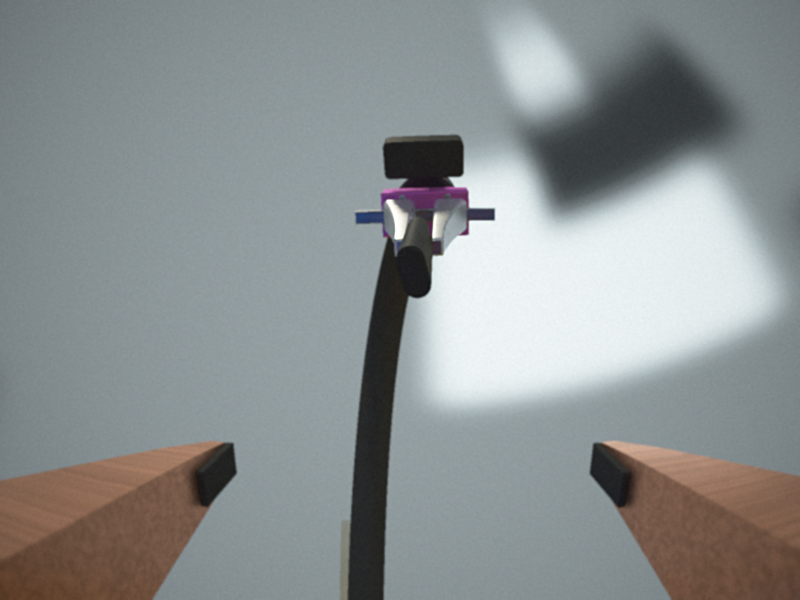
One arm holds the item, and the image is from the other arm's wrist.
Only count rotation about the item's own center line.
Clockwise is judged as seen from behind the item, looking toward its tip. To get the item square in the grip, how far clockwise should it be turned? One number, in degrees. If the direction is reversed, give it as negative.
-13
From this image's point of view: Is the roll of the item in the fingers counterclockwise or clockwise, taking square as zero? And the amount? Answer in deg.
13° counterclockwise
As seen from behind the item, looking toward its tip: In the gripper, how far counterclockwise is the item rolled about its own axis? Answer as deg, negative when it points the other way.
-13
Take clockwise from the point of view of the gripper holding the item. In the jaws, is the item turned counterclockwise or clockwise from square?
Clockwise
